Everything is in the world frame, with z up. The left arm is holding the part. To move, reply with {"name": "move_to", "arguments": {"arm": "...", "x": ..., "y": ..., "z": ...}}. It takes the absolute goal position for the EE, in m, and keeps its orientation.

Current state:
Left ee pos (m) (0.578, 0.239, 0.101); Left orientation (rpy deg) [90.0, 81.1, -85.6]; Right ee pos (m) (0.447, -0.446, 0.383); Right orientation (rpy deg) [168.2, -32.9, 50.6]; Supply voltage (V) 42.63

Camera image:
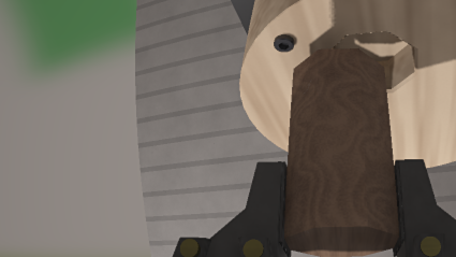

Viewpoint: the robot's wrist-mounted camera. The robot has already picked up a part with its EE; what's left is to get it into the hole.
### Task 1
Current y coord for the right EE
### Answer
-0.446 m
